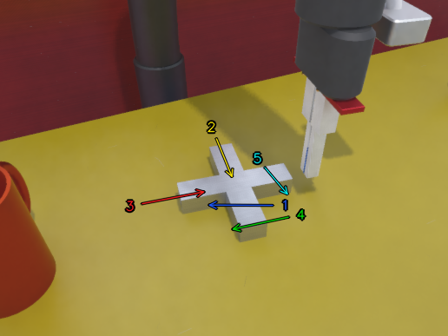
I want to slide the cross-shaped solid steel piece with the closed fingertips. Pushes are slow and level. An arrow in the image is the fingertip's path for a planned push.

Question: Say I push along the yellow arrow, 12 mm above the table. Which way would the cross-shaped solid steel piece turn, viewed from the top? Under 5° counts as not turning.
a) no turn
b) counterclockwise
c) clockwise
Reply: a
